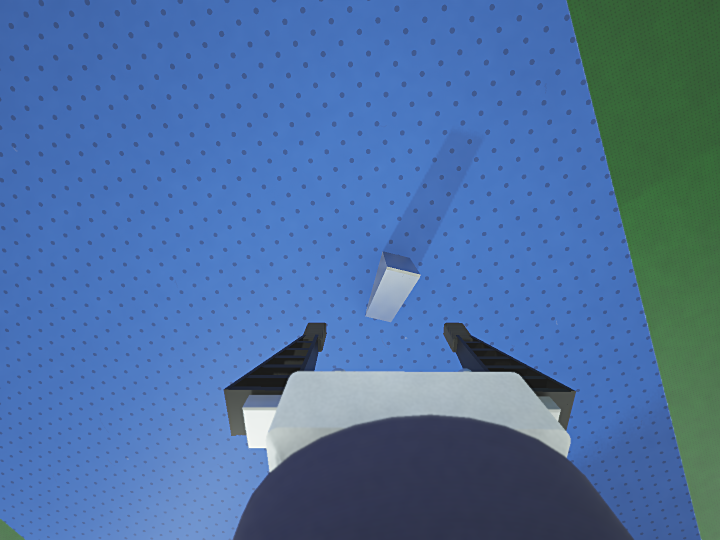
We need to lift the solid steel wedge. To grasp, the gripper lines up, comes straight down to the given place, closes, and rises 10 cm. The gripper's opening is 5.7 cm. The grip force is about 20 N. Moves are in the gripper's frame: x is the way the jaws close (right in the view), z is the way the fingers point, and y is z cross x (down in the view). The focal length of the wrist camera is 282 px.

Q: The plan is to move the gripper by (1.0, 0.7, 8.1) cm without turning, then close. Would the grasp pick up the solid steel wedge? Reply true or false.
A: true

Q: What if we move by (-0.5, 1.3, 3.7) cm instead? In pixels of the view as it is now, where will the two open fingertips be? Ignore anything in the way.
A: (326, 318) and (417, 318)

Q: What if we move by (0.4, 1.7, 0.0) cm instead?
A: (335, 359) and (448, 359)

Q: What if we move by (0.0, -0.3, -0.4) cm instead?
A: (325, 326) and (445, 326)

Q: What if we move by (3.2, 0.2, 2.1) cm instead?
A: (387, 313) and (490, 313)
